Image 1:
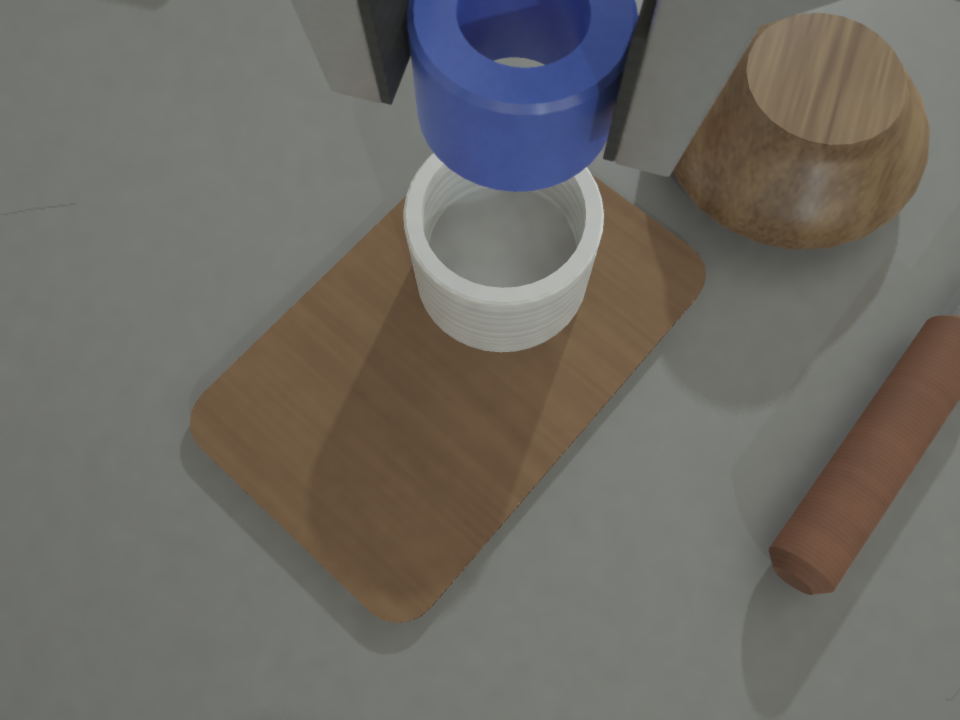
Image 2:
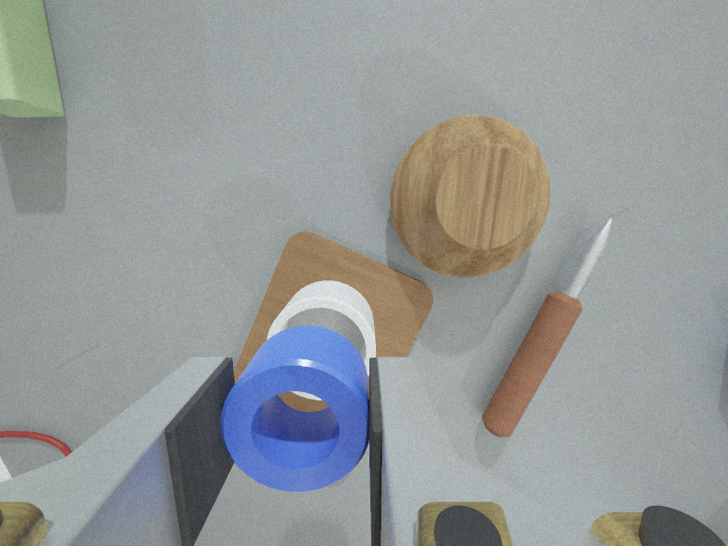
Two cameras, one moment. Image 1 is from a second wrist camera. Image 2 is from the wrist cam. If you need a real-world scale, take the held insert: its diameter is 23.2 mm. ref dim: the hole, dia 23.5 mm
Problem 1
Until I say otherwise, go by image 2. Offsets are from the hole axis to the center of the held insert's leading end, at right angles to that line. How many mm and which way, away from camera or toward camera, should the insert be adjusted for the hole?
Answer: 2.9 mm away from the camera.

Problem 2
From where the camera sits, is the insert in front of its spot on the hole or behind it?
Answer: in front

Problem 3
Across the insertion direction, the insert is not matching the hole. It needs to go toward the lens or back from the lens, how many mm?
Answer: Back from the lens, 2.9 mm.
